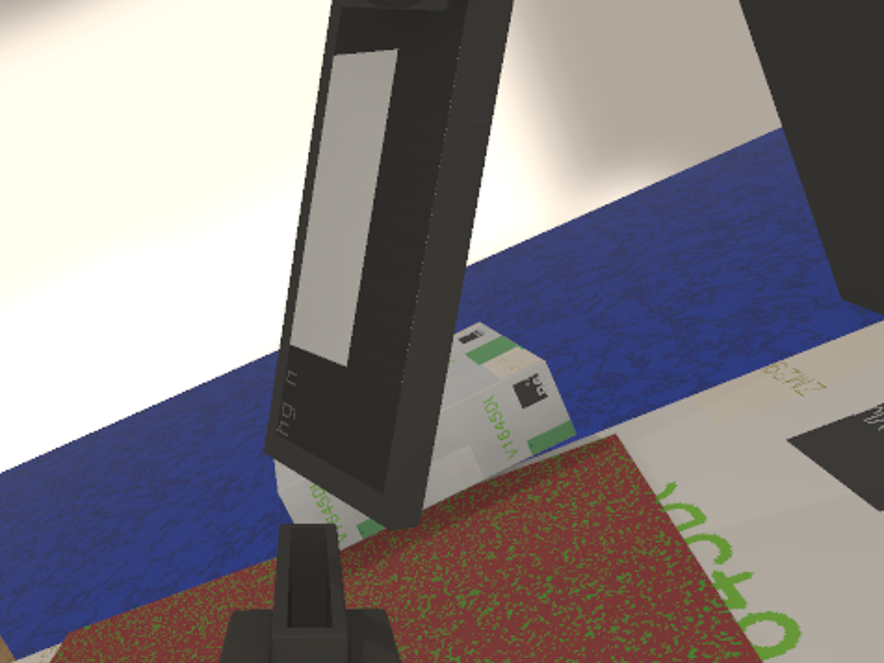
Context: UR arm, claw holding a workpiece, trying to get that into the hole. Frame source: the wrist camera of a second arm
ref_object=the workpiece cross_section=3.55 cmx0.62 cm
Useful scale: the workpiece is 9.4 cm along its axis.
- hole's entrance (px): [308, 570]
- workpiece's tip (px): [334, 487]
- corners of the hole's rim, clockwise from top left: [290, 527], [325, 527], [332, 627], [286, 627]
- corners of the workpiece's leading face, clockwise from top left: [267, 454], [288, 452], [414, 526], [391, 531]
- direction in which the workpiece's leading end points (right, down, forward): [-0.15, 0.98, 0.13]
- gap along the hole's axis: 0.013 m
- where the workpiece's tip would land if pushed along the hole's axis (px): [334, 560]
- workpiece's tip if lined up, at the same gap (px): [308, 495]
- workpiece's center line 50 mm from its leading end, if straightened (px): [334, 196]
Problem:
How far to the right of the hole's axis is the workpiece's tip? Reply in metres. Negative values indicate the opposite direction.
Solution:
0.004
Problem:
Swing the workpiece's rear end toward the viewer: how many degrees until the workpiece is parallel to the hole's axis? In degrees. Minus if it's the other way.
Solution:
0
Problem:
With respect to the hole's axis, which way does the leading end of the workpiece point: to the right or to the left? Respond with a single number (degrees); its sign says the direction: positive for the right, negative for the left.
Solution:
-9
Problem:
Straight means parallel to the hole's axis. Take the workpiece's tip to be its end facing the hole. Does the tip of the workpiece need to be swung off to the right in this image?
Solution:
Yes.
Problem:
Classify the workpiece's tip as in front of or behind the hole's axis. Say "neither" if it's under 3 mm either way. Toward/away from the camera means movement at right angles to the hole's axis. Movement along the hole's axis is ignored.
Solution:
behind
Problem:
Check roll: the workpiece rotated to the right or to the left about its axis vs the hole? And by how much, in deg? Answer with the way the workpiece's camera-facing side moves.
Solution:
right, 37 deg
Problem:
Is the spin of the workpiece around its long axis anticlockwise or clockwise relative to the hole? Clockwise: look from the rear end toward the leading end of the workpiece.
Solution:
anticlockwise
